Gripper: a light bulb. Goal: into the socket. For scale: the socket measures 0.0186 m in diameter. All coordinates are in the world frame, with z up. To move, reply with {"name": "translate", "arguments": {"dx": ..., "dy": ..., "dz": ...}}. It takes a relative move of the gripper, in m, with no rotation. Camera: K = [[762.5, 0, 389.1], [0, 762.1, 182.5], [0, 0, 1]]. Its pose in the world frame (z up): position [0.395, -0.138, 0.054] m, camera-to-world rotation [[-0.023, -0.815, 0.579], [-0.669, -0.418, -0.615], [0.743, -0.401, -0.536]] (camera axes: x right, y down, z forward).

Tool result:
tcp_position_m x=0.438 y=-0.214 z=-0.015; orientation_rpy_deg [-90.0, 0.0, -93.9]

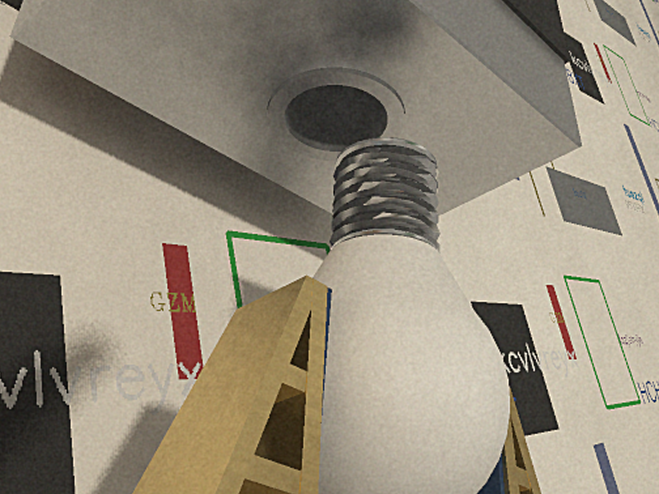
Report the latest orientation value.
[-90.0, 0.0, -93.9]

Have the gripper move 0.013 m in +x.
{"name": "translate", "arguments": {"dx": 0.013, "dy": 0.000, "dz": 0.000}}
